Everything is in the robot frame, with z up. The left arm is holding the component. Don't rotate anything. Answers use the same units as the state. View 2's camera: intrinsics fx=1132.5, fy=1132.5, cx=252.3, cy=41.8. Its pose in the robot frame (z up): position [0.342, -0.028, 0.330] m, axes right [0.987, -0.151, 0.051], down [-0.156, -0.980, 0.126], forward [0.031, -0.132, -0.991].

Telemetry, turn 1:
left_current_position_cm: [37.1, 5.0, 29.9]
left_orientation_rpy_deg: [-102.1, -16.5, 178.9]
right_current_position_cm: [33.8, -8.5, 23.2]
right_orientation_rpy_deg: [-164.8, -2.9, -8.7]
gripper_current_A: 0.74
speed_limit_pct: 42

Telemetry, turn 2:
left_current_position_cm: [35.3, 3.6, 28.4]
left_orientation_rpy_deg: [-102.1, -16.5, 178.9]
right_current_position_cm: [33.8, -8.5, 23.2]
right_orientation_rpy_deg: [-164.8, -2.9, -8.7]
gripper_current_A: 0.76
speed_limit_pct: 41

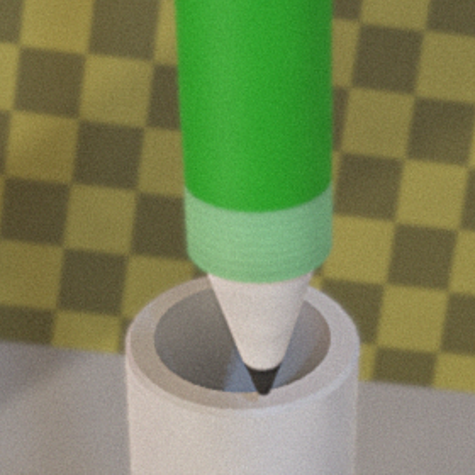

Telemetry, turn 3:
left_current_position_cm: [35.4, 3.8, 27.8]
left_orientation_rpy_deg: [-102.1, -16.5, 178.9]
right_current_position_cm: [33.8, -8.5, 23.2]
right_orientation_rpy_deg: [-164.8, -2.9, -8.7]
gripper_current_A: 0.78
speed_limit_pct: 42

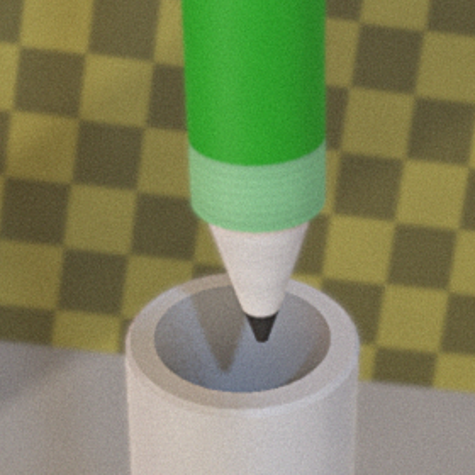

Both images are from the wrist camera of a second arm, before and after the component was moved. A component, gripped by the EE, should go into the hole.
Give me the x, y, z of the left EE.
[35.4, 3.8, 27.8]
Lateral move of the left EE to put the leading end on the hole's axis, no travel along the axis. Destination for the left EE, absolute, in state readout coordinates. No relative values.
[35.3, 3.9, 27.4]
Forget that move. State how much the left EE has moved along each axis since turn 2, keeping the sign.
[0.1, 0.2, -0.6]
